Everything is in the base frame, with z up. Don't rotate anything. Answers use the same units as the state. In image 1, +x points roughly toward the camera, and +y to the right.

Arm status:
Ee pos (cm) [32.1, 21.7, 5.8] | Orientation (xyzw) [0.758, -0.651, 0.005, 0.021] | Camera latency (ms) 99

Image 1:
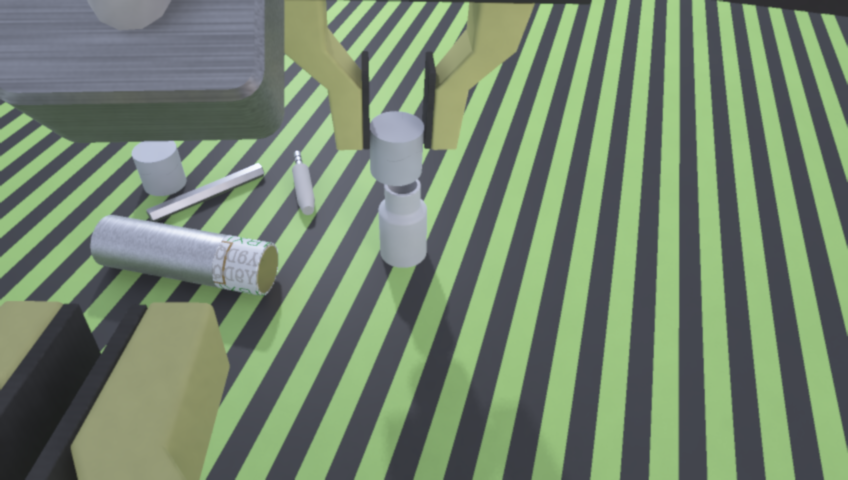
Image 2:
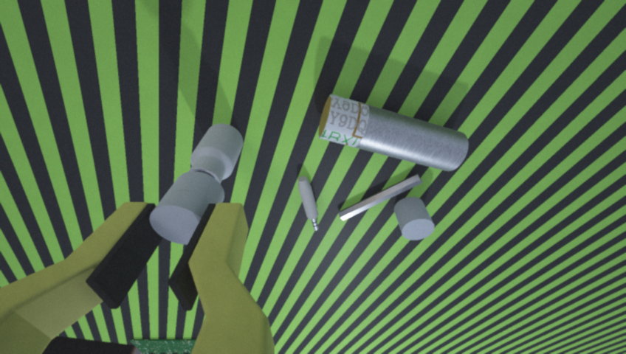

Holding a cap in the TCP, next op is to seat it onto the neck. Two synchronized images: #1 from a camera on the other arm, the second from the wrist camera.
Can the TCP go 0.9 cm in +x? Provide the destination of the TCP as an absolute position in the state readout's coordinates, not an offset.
[33.0, 21.7, 5.8]
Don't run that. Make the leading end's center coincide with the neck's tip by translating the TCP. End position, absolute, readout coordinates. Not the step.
[31.9, 21.9, 4.9]
